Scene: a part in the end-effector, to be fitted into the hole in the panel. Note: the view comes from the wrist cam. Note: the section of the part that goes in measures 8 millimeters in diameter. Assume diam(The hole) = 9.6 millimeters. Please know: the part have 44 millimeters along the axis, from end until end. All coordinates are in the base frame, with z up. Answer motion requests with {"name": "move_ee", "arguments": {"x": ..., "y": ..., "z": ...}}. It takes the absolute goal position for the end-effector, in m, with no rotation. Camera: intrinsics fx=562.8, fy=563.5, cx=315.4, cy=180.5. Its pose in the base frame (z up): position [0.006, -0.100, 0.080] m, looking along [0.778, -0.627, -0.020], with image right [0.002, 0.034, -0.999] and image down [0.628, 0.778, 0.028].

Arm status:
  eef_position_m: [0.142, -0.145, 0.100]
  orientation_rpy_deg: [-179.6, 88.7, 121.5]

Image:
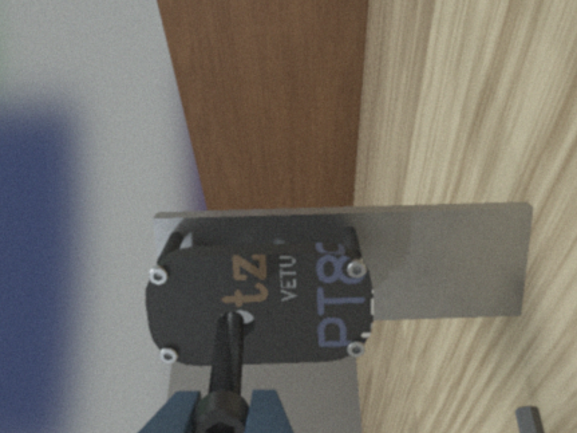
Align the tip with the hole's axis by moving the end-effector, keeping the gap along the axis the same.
{"name": "move_ee", "arguments": {"x": 0.150, "y": -0.140, "z": 0.099}}
